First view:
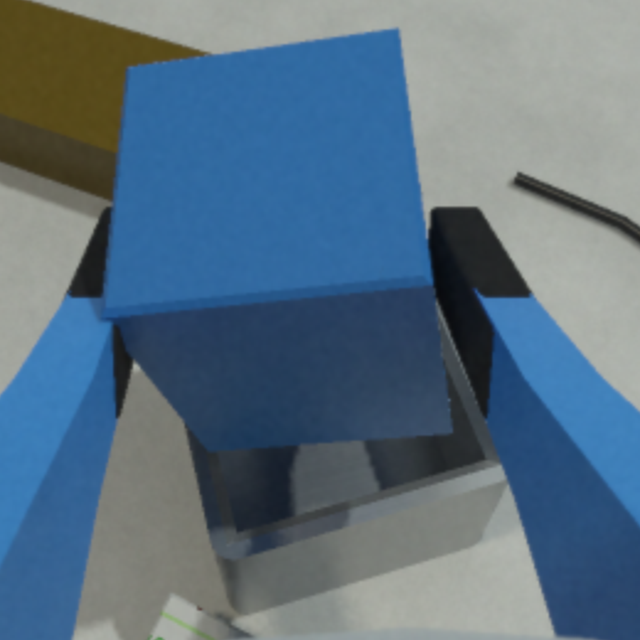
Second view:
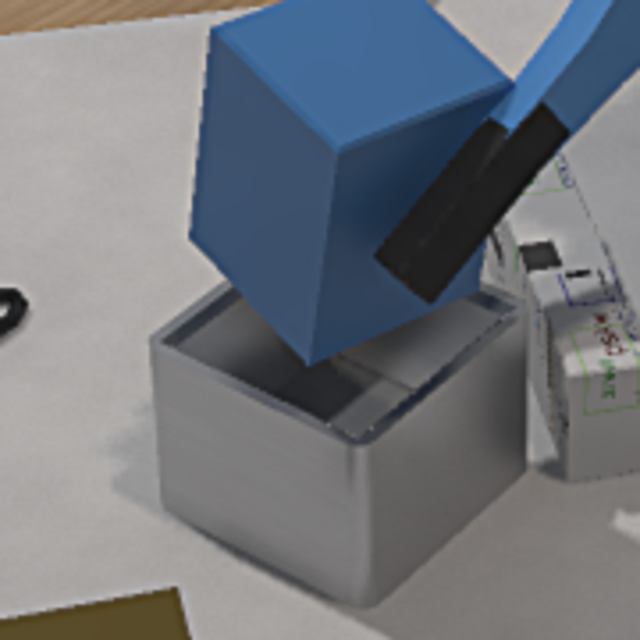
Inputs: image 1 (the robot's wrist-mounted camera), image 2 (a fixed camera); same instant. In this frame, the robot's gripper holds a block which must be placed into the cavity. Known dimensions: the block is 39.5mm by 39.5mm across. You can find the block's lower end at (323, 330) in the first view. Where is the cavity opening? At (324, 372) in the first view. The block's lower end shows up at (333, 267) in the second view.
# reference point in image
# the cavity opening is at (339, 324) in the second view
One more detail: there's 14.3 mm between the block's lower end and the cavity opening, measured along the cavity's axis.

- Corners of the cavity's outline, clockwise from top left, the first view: (180, 298), (397, 242), (488, 455), (236, 529)
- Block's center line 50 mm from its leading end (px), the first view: (264, 172)
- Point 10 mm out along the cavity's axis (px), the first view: (325, 347)
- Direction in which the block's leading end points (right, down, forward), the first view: [0.21, 0.58, 0.79]
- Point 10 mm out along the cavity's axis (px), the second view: (338, 282)
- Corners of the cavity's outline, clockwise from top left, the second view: (173, 340), (323, 227), (503, 308), (357, 429)
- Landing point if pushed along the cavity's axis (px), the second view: (335, 327)
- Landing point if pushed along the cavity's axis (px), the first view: (322, 365)
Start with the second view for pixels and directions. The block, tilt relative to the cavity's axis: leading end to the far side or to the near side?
Far side
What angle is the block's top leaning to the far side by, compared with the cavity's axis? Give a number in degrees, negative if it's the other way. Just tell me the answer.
-6
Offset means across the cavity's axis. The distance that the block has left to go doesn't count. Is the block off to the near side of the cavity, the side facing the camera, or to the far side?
near
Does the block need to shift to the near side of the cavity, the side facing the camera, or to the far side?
far
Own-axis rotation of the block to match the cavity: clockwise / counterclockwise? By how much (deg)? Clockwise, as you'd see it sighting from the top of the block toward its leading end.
Counterclockwise, 15°
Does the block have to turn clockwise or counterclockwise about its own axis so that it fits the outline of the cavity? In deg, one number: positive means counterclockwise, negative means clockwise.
15
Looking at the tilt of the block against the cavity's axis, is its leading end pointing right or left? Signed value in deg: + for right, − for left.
-7
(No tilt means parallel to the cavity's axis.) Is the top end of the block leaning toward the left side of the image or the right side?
Right side
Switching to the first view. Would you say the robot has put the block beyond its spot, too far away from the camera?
Yes
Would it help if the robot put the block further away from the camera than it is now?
No
